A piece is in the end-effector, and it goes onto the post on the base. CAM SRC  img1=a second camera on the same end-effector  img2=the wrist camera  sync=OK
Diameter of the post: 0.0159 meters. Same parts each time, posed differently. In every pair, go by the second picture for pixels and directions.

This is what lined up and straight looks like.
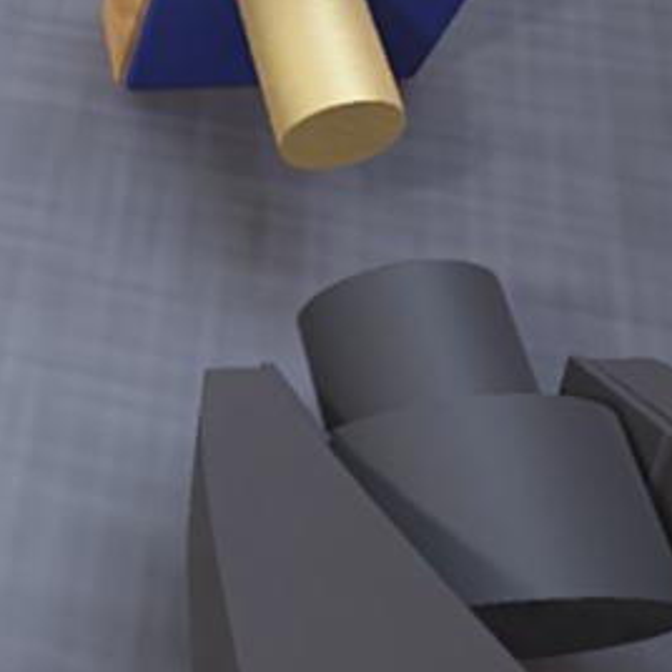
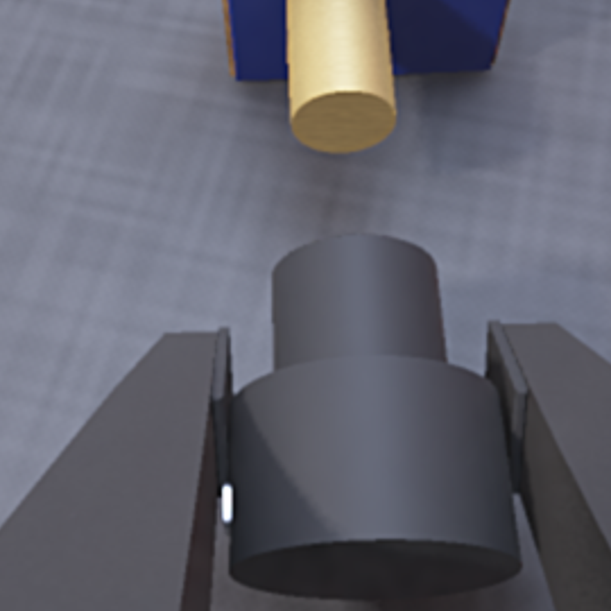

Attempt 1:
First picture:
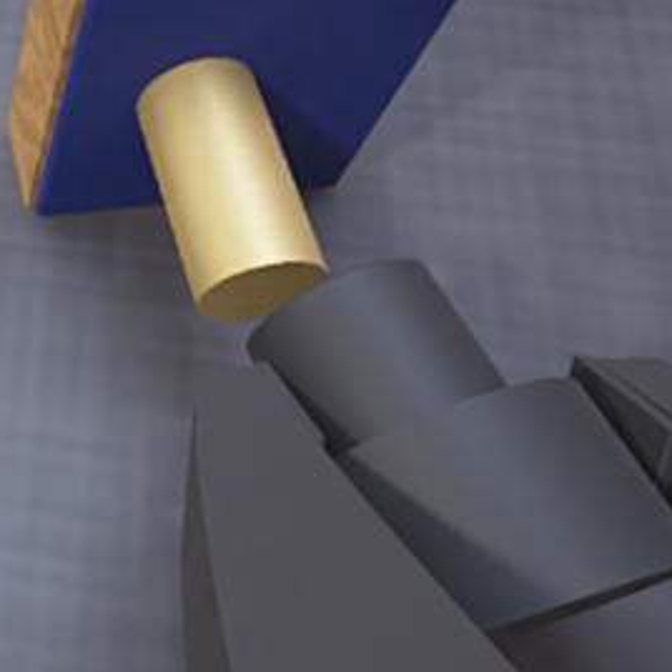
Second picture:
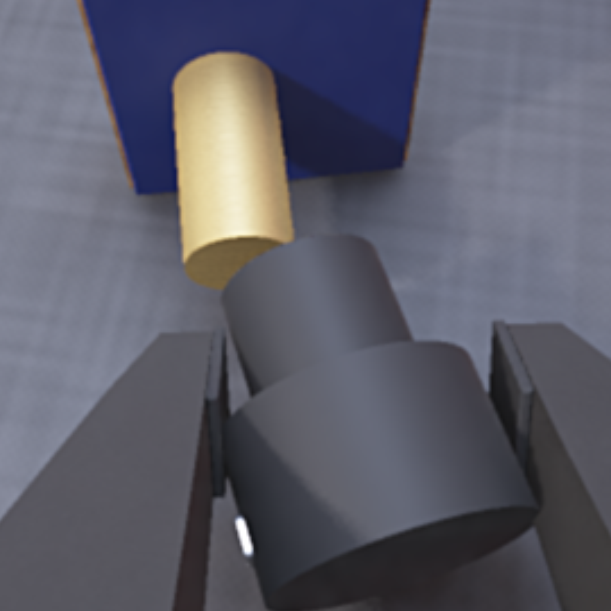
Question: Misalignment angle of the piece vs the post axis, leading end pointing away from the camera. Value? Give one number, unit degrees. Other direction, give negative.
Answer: 0
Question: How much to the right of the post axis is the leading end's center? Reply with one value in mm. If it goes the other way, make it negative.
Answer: 8
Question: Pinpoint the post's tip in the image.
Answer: (240, 264)
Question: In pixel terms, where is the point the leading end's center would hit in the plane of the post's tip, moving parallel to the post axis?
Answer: (296, 258)

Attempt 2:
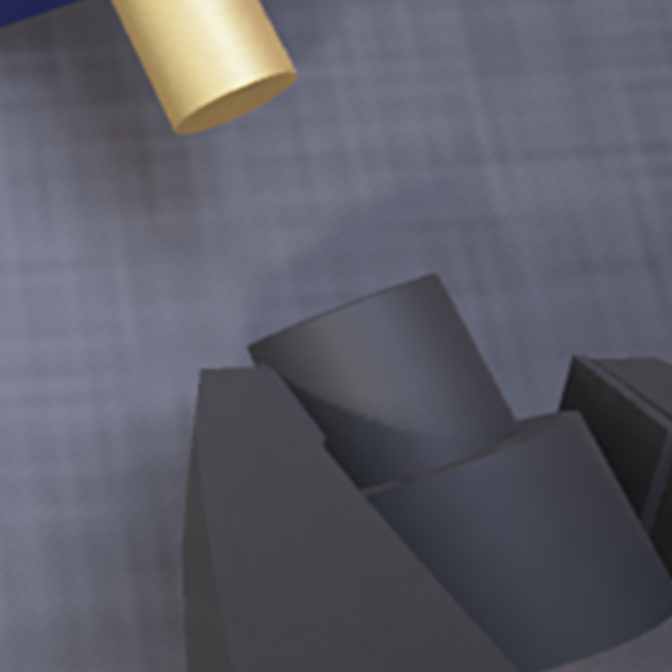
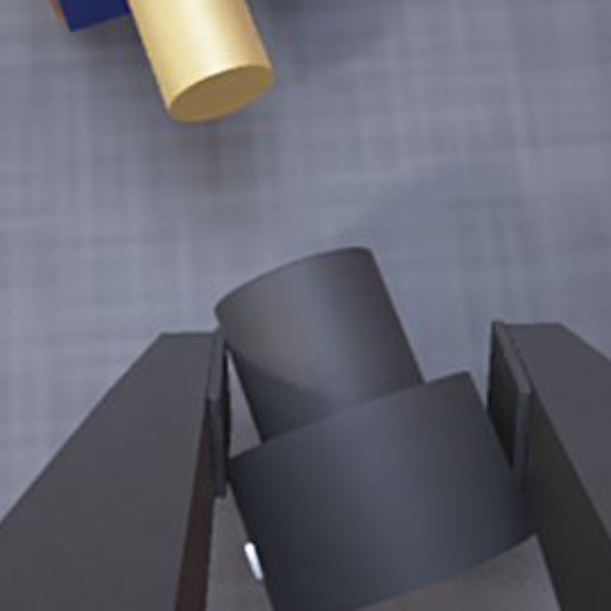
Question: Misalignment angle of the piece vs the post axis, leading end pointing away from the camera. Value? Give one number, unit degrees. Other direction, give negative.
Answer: 0
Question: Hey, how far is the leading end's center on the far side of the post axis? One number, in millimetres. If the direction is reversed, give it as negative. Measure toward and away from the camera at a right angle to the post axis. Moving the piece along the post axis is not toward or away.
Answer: 0
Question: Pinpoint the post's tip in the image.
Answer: (221, 94)
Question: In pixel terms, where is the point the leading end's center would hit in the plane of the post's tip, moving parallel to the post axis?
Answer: (221, 94)

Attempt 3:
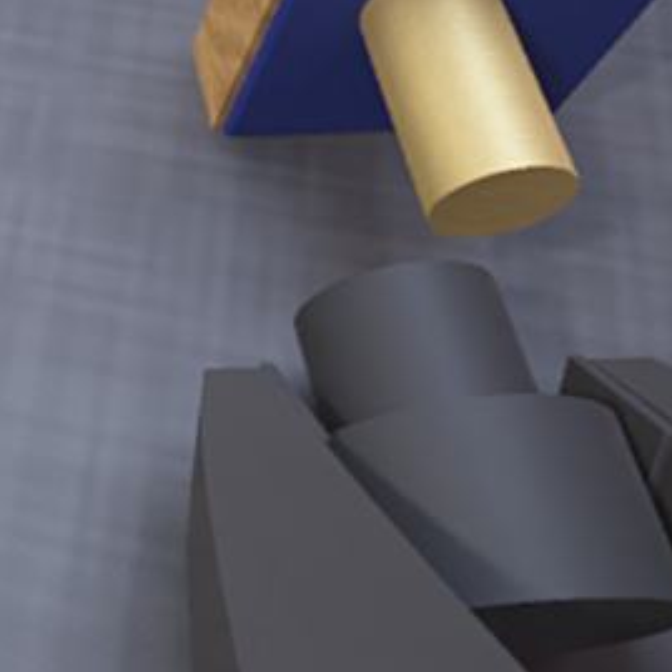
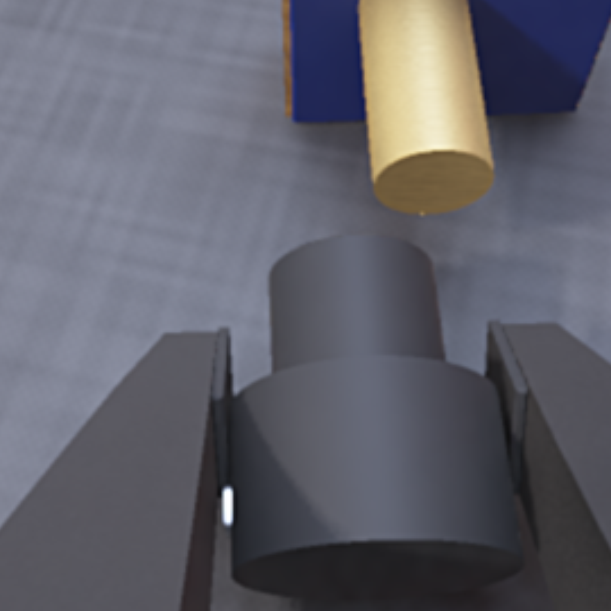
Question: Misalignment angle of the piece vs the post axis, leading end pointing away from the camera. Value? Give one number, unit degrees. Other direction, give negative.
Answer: 0
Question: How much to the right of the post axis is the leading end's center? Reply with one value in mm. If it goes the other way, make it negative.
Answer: -12
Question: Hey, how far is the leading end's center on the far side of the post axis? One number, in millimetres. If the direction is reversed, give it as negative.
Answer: 9
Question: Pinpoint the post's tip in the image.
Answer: (433, 183)
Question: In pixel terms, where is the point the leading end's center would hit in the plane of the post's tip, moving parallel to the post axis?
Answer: (347, 224)

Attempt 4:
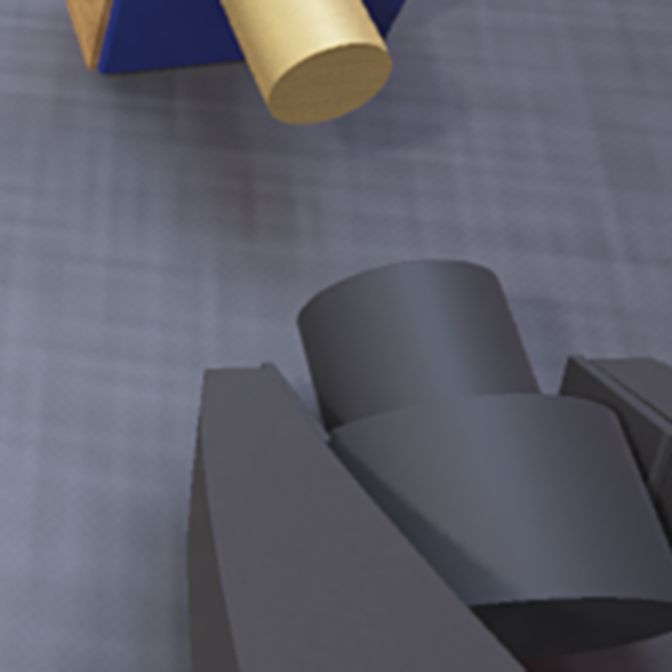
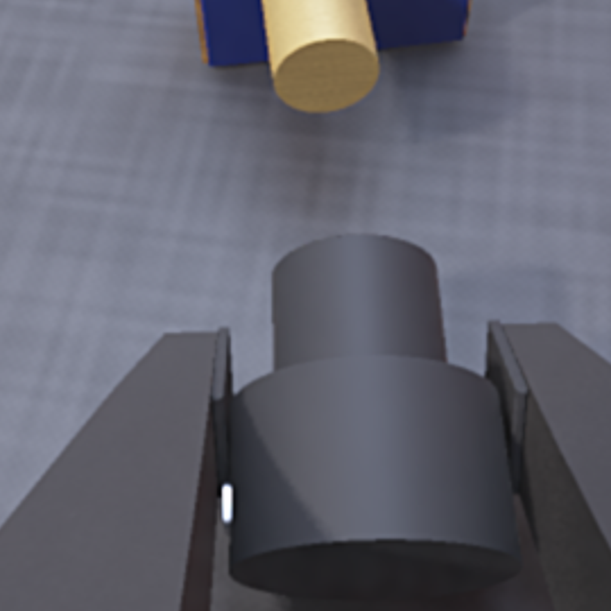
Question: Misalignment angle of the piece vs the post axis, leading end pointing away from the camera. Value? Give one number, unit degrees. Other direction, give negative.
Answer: -3
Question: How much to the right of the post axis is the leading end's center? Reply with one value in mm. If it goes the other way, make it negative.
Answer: -1
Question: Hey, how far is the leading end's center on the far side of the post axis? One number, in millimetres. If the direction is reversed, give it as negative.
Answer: 7
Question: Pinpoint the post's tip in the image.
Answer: (326, 76)
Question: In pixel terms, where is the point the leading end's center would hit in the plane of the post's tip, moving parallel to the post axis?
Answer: (325, 109)

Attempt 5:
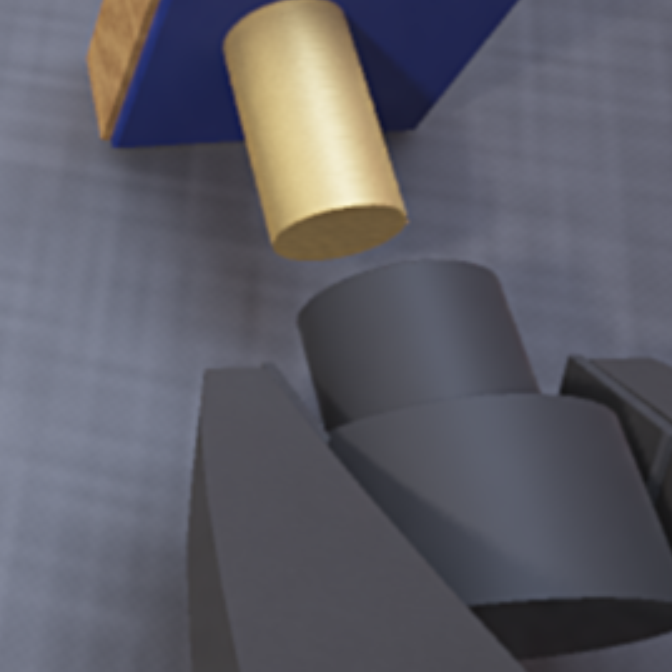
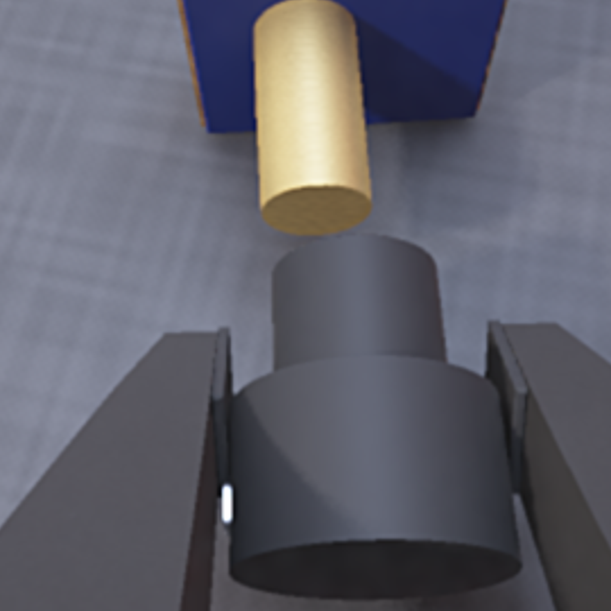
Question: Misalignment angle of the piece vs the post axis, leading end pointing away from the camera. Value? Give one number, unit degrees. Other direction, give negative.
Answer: 4
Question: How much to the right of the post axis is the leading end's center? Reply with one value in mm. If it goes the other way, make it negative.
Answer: 5
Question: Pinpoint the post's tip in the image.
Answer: (316, 210)
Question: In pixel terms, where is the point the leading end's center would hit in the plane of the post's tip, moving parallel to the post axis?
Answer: (348, 210)
